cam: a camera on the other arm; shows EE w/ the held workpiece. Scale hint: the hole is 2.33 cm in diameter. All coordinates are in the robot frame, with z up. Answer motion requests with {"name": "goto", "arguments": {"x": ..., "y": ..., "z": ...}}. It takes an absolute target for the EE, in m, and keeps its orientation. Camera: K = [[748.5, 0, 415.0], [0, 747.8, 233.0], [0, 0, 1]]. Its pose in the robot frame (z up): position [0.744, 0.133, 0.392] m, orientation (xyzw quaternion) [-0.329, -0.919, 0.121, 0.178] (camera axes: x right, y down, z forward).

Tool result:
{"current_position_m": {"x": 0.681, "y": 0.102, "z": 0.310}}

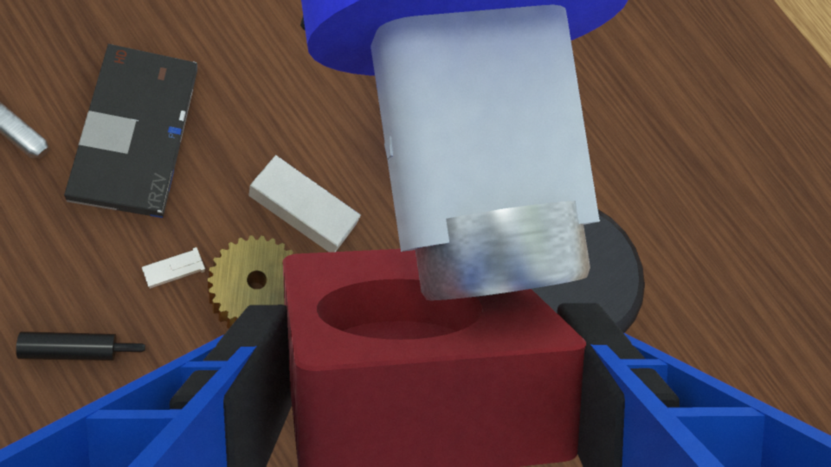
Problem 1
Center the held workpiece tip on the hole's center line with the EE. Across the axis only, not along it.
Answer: {"name": "goto", "arguments": {"x": 0.690, "y": 0.092, "z": 0.304}}
